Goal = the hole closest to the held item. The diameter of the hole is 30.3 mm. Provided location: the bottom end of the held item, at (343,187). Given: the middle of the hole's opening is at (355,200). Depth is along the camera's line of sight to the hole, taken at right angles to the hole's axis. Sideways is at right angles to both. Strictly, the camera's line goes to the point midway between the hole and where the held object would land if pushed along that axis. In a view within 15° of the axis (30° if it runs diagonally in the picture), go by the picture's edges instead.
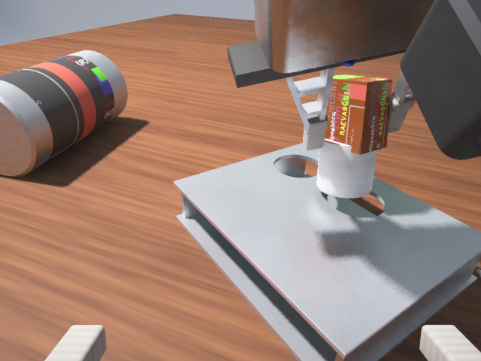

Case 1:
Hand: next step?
Swing the held item's upper end 6 deg right and 8 deg to the near side, pivoting on its tip. Shift the held item 8 mm right and 3 mm to the near side. Then push it straight in.
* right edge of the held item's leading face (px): (370,190)
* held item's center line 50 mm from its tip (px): (352,93)
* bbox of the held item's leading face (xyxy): [318, 178, 370, 198]
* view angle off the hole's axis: 58 deg
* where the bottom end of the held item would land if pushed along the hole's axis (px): (342,194)
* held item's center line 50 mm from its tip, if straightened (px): (362,97)
